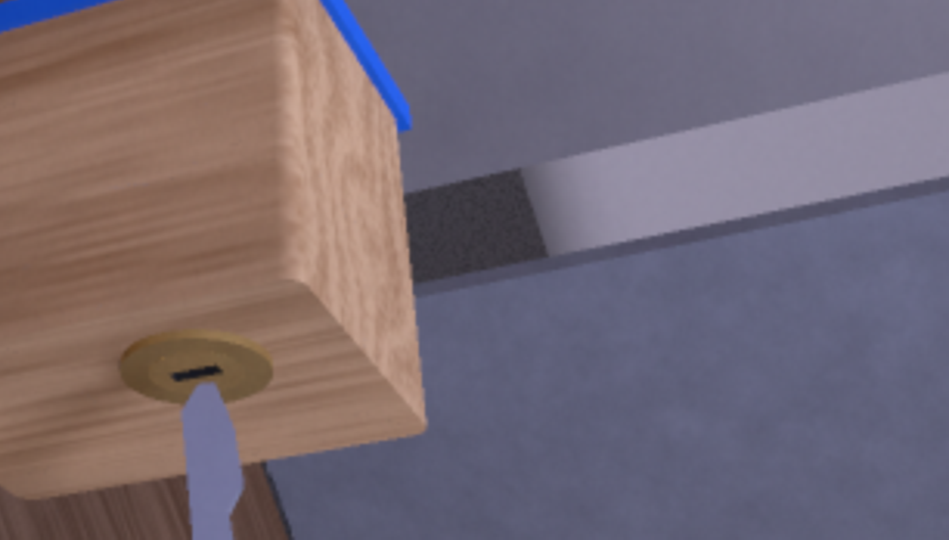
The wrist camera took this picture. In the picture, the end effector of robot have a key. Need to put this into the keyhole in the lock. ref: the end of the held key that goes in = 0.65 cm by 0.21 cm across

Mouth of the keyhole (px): (196, 373)
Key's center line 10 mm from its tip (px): (215, 473)
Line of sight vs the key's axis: 65°
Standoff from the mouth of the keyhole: 6.3 mm
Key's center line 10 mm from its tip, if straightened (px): (204, 475)
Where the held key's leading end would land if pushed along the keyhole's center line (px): (207, 335)
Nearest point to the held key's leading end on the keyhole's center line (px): (195, 423)

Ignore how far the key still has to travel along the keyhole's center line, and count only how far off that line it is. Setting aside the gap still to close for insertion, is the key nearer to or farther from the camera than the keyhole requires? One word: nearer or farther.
nearer

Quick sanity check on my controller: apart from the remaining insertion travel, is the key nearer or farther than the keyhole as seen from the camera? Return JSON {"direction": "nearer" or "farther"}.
{"direction": "nearer"}

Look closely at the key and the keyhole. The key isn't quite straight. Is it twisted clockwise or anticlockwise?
clockwise

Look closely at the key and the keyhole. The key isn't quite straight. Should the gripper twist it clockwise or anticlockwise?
anticlockwise

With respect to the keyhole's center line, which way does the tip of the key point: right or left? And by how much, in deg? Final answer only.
7° left

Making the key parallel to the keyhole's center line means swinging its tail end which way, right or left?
Left
